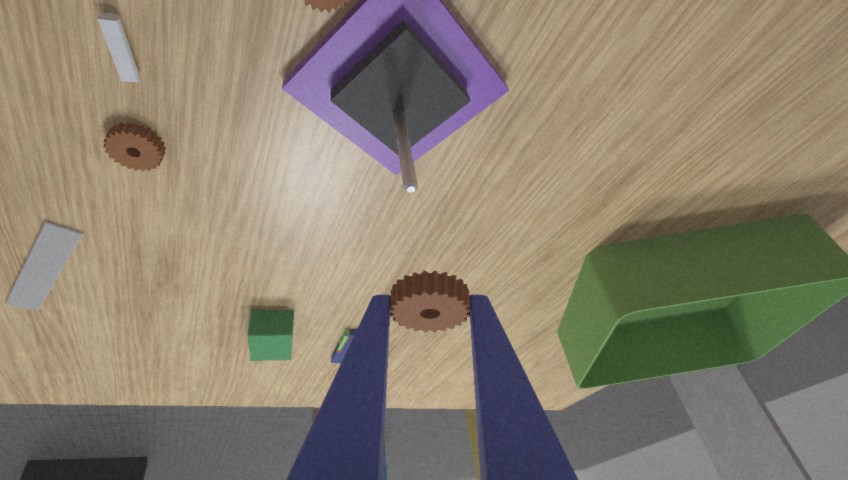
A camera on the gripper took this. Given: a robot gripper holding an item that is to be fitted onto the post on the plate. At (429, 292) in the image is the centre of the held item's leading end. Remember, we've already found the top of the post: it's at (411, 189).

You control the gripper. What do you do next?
Tilt the item's tail end 8 deg right, pivoting on its leading end. Shift the item 0.6 mm left and 4.4 mm away from the camera. Then guide it straight on.

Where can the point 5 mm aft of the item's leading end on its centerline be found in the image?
(429, 305)

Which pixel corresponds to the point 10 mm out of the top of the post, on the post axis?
(413, 206)

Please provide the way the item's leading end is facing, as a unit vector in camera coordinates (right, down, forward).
[0.00, -0.78, 0.63]

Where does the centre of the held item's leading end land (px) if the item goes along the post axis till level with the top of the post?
(411, 181)

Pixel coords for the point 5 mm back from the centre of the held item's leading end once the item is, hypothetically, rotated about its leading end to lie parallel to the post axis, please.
(432, 305)
